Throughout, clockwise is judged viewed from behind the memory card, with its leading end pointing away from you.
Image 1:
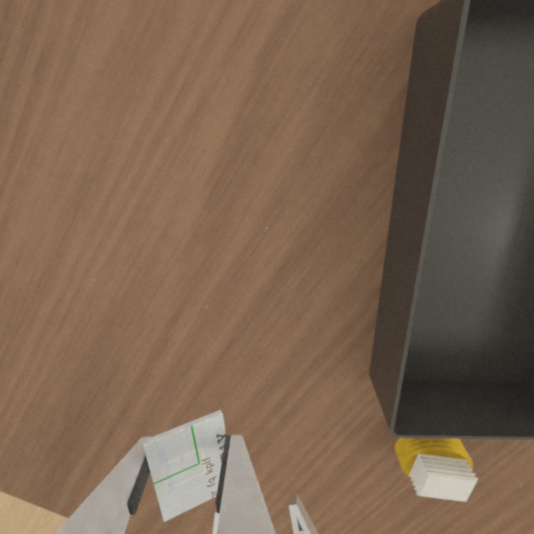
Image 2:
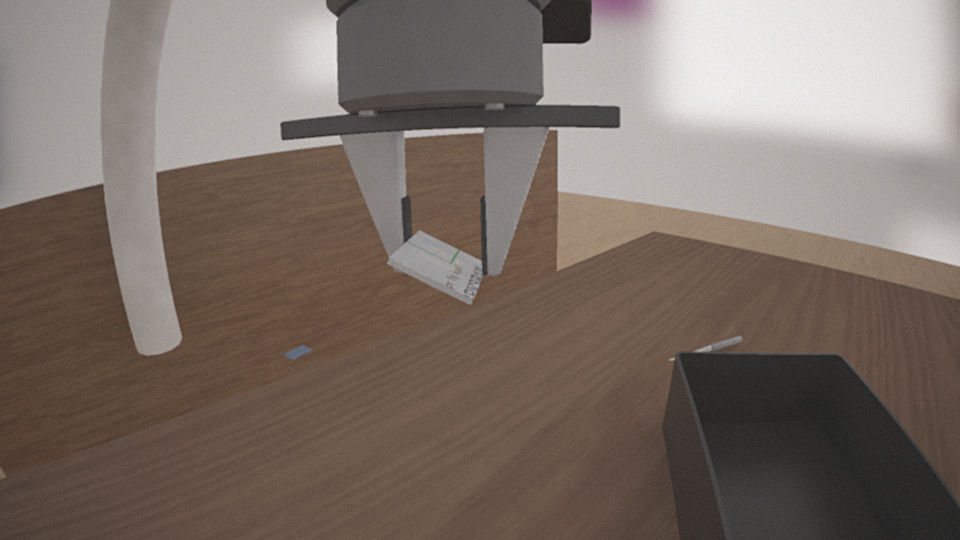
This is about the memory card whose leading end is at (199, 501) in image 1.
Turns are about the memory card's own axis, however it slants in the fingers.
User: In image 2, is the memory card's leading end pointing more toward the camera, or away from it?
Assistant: Toward
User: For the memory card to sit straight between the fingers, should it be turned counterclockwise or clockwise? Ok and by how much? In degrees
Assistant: 26.8° clockwise
